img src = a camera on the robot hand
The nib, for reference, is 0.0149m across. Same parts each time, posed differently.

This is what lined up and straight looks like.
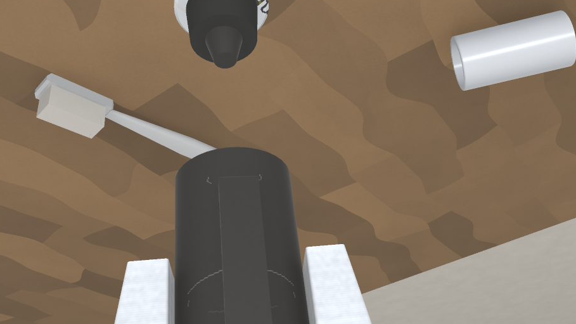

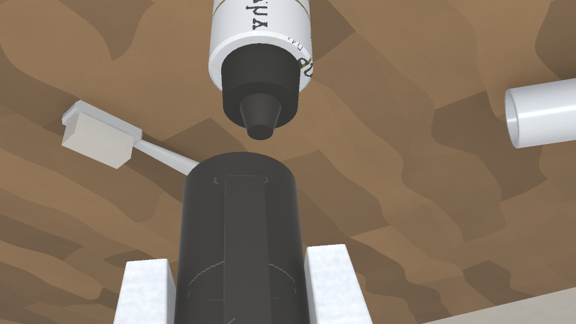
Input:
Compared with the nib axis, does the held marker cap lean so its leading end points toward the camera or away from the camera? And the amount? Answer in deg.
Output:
8° away
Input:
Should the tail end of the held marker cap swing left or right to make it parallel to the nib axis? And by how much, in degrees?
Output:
2° left
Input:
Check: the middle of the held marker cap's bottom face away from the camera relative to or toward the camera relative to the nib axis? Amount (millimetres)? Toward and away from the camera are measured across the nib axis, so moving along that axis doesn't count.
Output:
5 mm away
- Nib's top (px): x=260, y=132
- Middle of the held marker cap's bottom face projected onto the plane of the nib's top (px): x=242, y=147
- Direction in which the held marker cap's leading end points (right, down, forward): [-0.07, -0.73, 0.68]
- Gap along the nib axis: 9 mm

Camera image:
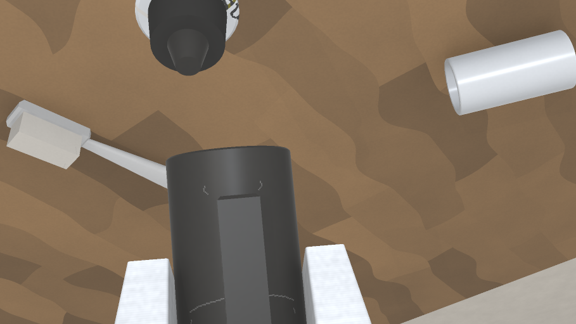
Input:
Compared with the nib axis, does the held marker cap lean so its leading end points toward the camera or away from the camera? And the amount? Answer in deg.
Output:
33° toward
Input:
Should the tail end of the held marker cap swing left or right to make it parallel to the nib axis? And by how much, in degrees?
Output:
3° left
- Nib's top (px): x=188, y=66
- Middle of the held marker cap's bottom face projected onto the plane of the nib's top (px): x=223, y=65
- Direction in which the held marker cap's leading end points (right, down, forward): [-0.10, -0.99, 0.11]
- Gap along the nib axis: 21 mm

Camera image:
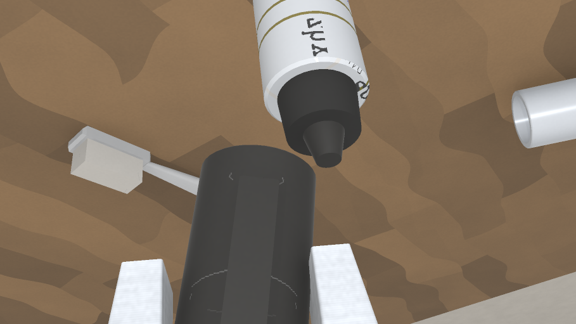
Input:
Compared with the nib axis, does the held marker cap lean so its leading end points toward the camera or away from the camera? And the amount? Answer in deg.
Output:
3° toward
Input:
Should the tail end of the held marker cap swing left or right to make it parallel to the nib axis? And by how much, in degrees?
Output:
10° right
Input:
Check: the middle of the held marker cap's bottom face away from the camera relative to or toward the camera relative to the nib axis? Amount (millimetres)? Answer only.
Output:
1 mm toward
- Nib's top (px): x=328, y=160
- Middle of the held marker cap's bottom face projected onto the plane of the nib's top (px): x=257, y=165
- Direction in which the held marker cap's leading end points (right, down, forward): [0.07, -0.84, 0.53]
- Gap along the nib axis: 2 mm

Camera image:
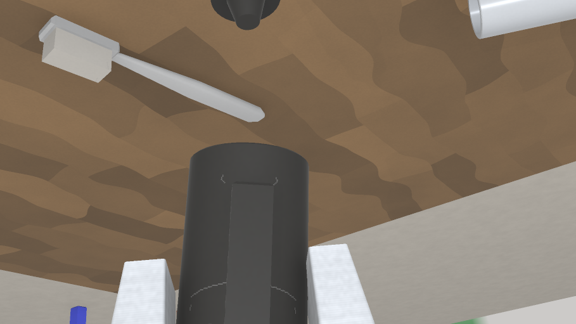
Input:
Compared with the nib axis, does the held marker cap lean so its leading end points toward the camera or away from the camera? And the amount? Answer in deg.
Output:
7° toward
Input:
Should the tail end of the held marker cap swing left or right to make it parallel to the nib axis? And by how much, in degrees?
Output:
7° right
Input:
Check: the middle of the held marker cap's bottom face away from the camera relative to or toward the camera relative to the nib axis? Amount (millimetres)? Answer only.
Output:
1 mm toward
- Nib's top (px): x=247, y=22
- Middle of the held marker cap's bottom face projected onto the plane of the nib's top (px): x=238, y=20
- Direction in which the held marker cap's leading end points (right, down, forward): [0.02, -0.93, 0.36]
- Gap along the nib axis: 30 mm

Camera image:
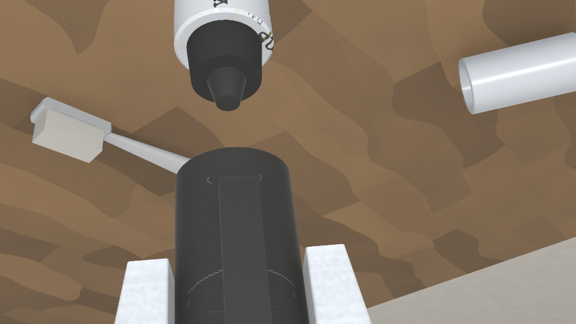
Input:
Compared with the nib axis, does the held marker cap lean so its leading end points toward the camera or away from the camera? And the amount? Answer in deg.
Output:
0°
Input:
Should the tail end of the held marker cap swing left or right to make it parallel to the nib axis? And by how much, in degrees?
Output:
0°
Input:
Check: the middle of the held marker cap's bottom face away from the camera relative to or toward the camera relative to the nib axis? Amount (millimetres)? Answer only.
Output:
0 mm
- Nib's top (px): x=228, y=103
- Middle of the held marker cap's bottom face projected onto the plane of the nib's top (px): x=228, y=103
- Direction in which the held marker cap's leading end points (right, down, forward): [-0.11, -0.81, 0.58]
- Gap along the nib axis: 17 mm

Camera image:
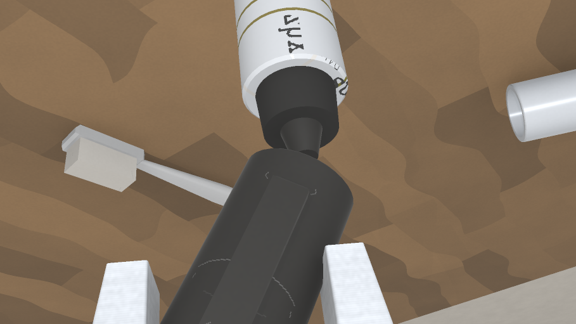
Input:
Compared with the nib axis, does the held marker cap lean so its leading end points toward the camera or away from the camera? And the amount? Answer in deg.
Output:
4° away
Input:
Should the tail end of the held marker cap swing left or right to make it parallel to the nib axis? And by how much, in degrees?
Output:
28° right
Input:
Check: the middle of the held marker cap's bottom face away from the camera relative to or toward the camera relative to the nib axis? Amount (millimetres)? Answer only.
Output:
1 mm away
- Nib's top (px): x=305, y=157
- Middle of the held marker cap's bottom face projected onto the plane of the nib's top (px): x=296, y=163
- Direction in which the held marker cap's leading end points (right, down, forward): [0.37, -0.75, 0.56]
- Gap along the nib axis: 4 mm

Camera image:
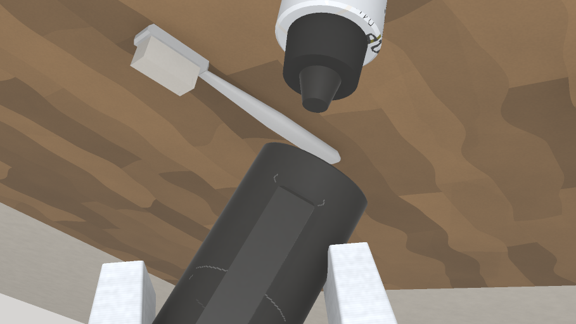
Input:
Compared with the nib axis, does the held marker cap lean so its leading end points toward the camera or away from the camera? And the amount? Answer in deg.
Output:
9° toward
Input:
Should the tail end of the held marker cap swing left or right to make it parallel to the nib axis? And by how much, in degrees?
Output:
19° right
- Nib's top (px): x=315, y=105
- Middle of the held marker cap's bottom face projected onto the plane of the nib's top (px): x=327, y=107
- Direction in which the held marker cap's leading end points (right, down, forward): [0.50, -0.82, 0.29]
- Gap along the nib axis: 13 mm
